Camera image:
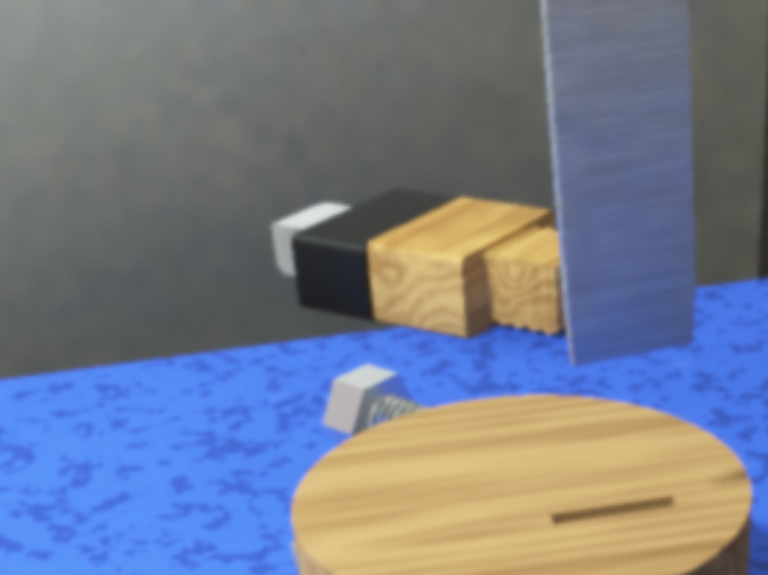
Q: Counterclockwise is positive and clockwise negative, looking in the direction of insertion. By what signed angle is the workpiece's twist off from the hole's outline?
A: +3.9°
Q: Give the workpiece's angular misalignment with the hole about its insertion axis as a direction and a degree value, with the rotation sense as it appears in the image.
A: anticlockwise 3.9 deg
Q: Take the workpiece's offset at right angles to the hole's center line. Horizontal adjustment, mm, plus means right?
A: -2.9 mm
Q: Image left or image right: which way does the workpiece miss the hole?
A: Image right
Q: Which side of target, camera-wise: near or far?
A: Near.
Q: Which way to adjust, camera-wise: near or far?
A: Far.
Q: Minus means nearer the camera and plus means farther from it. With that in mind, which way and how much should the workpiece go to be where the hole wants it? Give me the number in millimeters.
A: +3.0 mm
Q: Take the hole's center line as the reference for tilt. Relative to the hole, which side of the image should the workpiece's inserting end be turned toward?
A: Left
